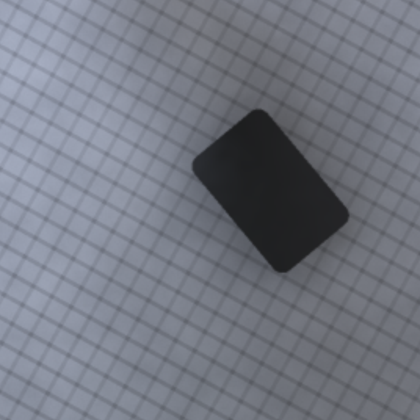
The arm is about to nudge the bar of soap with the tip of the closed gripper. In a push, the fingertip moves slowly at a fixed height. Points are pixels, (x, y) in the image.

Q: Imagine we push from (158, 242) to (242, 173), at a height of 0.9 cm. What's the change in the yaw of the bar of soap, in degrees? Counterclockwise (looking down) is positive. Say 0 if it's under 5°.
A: -23
